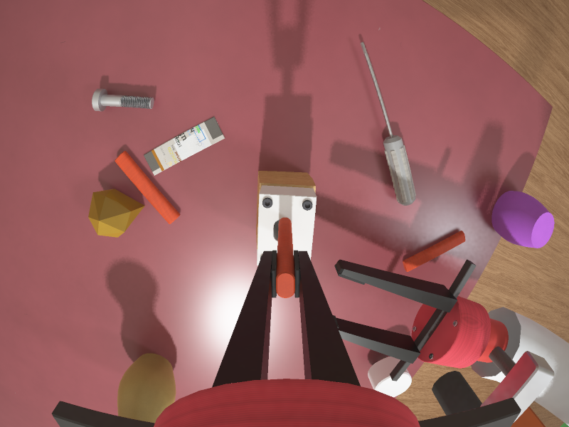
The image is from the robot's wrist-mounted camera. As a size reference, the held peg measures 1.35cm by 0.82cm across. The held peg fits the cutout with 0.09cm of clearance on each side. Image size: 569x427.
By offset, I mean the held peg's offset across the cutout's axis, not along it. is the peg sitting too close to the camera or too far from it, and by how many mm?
too close to the camera, 2.8 mm
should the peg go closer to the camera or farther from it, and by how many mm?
farther from the camera, 2.8 mm
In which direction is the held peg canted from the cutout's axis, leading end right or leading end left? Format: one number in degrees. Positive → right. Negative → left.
0
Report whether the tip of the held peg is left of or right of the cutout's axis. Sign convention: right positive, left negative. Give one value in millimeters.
2.4
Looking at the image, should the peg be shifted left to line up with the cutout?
Yes
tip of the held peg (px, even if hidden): (285,226)
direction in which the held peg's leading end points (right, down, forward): [0.00, -0.30, 0.95]
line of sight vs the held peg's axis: 20°
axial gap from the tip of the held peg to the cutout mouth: 0.2 mm
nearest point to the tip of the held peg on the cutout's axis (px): (281,230)
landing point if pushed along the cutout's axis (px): (285,226)
